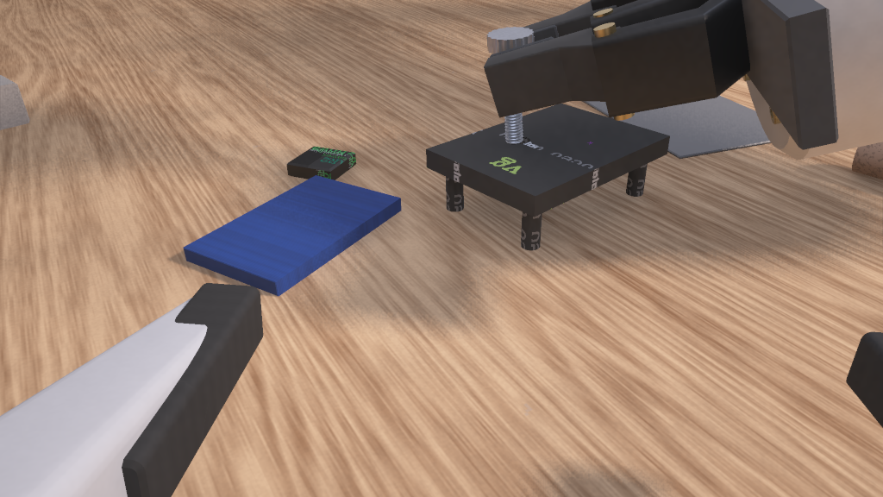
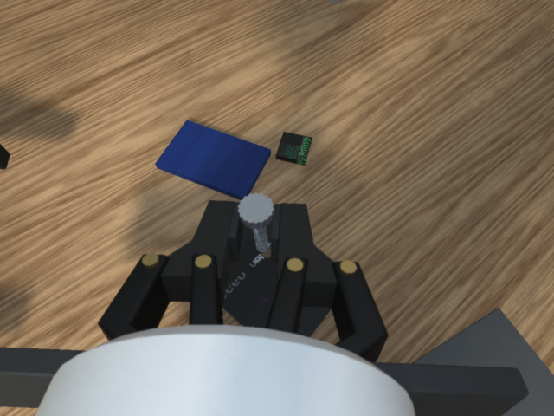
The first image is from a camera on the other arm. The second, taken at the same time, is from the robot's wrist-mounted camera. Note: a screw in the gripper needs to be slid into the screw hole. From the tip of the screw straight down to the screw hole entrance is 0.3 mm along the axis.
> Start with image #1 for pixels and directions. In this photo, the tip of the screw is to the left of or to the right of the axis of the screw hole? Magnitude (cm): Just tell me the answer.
left, 0.17 cm
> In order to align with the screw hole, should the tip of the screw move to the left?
no
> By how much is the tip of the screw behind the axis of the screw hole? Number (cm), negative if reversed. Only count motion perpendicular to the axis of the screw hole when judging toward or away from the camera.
-0.18
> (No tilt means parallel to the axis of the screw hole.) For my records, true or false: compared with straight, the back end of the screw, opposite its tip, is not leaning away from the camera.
True
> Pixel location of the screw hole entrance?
(520, 139)
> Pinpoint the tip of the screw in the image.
(514, 141)
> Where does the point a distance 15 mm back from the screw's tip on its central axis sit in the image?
(512, 89)
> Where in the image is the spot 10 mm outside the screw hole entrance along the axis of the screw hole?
(521, 105)
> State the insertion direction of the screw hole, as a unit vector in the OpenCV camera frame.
[0.01, 0.86, 0.50]
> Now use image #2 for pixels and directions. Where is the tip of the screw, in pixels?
(262, 247)
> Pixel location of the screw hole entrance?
(267, 251)
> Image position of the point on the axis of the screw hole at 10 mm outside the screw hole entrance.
(266, 241)
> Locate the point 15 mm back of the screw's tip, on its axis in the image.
(259, 229)
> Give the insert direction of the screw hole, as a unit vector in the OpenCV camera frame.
[-0.01, 0.48, 0.87]
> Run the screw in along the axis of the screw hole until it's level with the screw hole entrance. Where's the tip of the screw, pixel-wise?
(262, 247)
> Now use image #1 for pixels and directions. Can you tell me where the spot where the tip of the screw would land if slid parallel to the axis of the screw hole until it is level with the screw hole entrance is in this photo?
(514, 142)
